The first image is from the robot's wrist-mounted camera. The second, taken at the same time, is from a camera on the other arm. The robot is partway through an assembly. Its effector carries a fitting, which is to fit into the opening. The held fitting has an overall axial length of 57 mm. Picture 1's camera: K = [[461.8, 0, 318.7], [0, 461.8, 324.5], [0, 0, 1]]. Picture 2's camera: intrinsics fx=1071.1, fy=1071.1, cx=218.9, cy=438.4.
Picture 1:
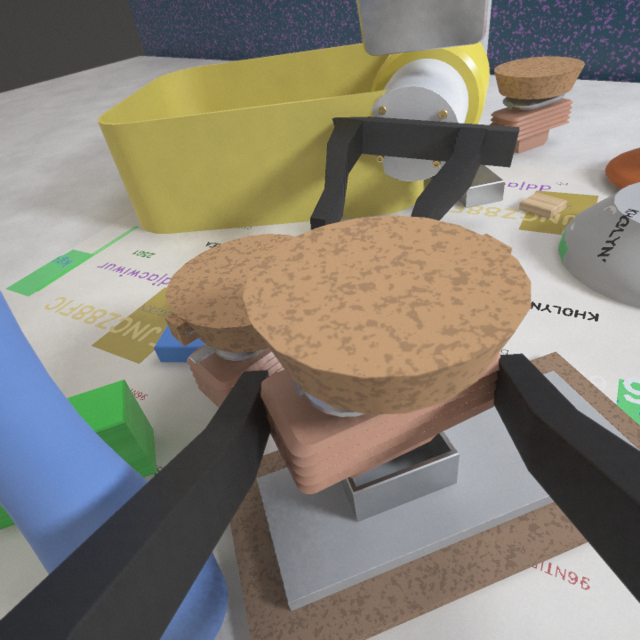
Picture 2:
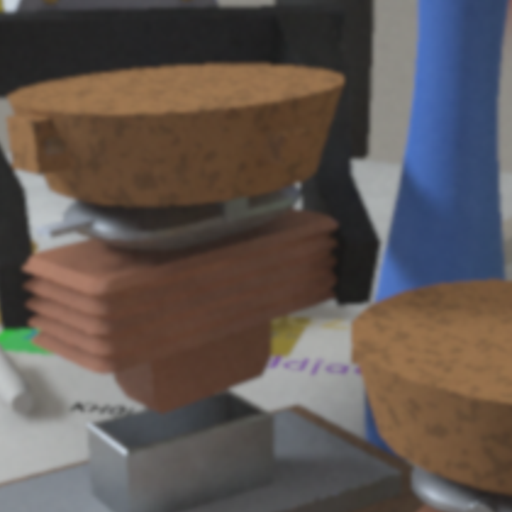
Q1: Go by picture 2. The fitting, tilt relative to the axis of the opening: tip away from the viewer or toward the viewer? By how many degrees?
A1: Away, 1°
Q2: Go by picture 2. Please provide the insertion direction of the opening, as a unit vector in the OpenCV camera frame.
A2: [0.01, 0.91, 0.41]
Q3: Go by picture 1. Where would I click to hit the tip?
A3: [382, 444]
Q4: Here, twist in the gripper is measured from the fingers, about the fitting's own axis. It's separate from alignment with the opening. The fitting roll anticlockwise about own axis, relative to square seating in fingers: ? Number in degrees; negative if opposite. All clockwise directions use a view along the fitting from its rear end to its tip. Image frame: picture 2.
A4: 28
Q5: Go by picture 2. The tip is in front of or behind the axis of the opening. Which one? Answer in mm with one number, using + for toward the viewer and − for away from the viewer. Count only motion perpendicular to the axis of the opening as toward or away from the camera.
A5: -2.4
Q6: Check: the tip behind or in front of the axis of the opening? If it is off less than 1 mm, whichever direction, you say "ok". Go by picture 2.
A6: Behind
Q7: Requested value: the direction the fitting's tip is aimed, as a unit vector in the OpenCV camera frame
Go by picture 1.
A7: [0.09, 0.78, 0.62]
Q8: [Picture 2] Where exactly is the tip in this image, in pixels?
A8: [195, 387]
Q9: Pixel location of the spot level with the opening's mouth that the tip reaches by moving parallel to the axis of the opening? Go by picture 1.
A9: [383, 456]
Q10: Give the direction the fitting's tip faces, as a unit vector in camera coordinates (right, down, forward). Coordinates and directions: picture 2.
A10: [0.05, 0.90, 0.43]
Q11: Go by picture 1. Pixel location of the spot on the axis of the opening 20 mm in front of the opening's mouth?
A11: [392, 406]
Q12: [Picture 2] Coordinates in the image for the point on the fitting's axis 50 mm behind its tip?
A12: [178, 126]
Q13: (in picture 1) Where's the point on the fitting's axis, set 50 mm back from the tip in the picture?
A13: [381, 304]
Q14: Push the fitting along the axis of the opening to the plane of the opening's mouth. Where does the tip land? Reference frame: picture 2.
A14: [196, 413]
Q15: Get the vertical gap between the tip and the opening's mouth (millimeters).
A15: 5.6 mm
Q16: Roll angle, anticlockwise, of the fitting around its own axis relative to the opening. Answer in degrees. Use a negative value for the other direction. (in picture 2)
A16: 7
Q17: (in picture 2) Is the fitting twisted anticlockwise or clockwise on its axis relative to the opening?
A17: Anticlockwise
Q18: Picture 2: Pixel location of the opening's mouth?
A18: [181, 418]
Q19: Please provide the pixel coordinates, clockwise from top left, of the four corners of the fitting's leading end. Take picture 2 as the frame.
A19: [127, 398], [226, 362], [262, 376], [161, 414]
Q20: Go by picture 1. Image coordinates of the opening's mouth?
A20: [394, 450]
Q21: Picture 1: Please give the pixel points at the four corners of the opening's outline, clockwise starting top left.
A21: [340, 450], [429, 417], [451, 450], [356, 486]
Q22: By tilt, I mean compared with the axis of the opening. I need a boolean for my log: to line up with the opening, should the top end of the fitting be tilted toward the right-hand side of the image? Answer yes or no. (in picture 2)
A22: yes
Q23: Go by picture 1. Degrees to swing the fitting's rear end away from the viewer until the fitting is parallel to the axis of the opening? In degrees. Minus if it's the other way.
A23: -1
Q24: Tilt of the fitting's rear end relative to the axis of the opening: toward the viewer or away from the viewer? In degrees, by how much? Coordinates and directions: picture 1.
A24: Away, 1°
